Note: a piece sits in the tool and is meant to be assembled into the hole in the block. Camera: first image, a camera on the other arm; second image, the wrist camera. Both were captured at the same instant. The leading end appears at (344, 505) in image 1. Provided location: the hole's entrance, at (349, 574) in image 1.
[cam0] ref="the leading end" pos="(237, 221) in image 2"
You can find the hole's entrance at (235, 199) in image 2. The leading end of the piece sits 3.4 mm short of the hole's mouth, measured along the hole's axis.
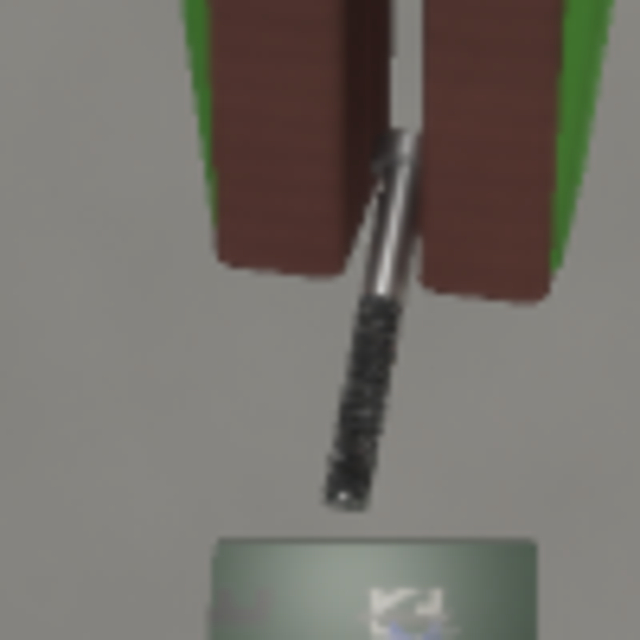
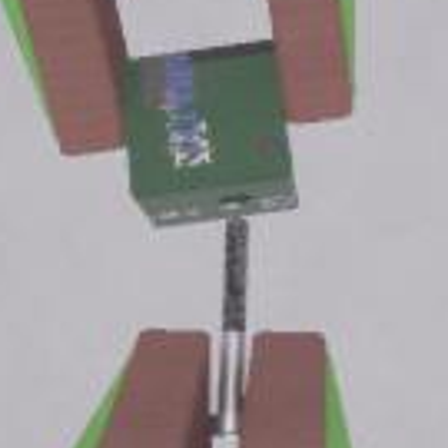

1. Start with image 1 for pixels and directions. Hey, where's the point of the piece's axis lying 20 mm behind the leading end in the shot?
(401, 200)

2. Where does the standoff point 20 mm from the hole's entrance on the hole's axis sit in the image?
(361, 273)

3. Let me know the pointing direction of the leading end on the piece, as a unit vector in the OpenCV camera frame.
[-0.14, 0.92, -0.38]

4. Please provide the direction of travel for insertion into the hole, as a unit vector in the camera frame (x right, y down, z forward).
[0.01, 0.90, -0.44]

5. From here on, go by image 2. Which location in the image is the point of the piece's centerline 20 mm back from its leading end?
(230, 397)

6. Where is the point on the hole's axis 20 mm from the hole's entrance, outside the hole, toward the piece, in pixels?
(255, 369)

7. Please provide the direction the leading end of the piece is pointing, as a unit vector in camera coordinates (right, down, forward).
[0.02, -0.91, 0.42]

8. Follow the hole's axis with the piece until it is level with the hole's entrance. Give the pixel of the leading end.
(234, 193)

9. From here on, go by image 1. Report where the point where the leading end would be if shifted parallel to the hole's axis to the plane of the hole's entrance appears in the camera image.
(342, 559)

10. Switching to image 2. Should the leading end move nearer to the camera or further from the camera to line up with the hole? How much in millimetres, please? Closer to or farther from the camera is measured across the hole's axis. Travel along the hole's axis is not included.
Further, 2.9 mm

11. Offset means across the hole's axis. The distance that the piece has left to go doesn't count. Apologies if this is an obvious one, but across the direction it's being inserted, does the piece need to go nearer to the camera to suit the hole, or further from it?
further

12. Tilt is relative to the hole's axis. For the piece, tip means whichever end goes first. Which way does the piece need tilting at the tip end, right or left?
Left

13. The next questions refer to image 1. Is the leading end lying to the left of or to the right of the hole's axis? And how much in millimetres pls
Left, 0.4 mm
